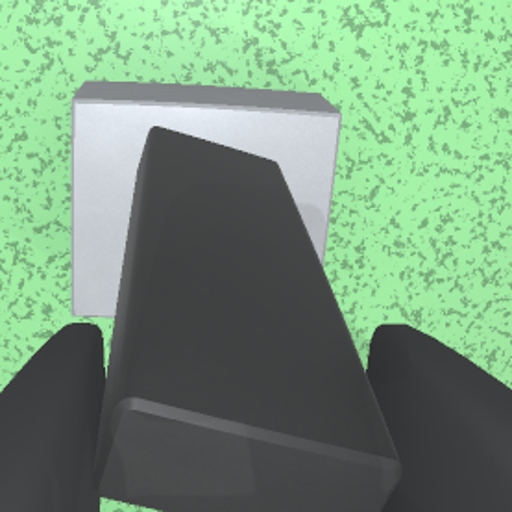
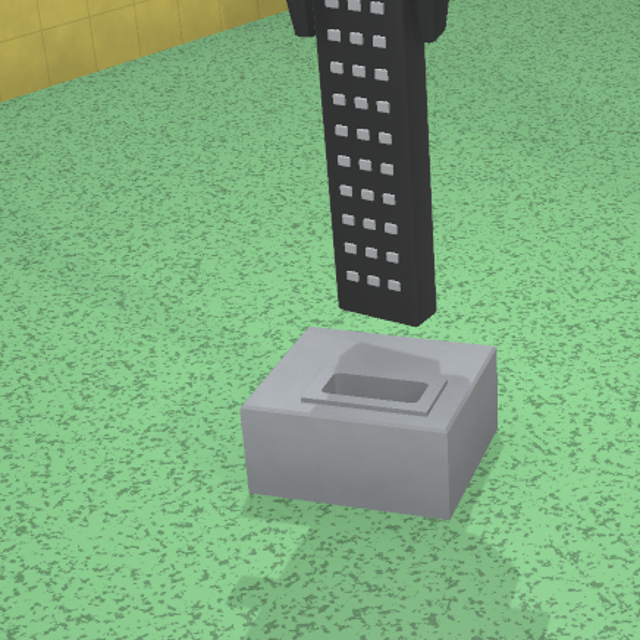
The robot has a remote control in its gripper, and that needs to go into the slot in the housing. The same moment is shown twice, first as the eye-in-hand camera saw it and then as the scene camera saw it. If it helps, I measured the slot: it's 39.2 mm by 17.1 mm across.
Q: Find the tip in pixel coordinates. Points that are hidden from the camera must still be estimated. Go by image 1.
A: (208, 168)
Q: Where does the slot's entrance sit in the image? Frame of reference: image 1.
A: (216, 263)
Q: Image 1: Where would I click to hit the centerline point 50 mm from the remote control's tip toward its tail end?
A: (217, 233)
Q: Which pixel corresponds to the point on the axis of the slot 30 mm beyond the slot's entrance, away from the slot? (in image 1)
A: (222, 303)
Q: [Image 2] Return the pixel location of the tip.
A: (387, 310)
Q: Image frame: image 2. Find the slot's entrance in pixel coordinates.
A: (375, 387)
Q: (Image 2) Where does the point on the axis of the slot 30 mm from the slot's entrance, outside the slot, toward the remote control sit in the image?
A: (371, 317)
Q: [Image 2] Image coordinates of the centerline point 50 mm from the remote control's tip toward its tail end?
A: (380, 194)
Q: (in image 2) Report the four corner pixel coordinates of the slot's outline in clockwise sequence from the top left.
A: (334, 372), (430, 383), (417, 403), (319, 392)
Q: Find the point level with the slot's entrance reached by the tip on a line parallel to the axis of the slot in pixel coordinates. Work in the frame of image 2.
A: (389, 346)
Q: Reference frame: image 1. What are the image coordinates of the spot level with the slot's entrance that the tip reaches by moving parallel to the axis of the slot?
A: (205, 155)
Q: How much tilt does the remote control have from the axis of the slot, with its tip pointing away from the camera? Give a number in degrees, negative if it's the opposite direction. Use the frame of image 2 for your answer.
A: 2
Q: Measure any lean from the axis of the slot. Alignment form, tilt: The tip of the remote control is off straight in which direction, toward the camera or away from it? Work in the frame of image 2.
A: The tip is off straight by 2° away from the camera.
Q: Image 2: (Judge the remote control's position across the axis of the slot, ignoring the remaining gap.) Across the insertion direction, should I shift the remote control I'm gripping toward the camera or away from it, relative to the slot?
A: I should shift it toward the camera.
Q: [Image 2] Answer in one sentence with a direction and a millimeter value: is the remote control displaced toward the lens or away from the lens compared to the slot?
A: It is displaced 35.0 mm away from the lens.
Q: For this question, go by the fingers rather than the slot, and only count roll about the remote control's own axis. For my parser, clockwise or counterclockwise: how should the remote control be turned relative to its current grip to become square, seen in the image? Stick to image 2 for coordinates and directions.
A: counterclockwise
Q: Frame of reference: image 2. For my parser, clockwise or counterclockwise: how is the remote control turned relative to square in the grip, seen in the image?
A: clockwise
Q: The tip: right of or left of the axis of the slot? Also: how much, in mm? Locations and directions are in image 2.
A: right, 6.5 mm
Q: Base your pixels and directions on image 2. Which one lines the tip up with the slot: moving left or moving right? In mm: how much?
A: left, 6.5 mm
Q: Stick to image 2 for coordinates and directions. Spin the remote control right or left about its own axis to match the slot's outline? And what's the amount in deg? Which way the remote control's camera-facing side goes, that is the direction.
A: right, 14°
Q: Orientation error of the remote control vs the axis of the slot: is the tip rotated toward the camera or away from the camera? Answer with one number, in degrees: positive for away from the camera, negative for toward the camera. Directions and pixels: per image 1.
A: -2
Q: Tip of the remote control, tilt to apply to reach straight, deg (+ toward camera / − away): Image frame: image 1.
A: -2°
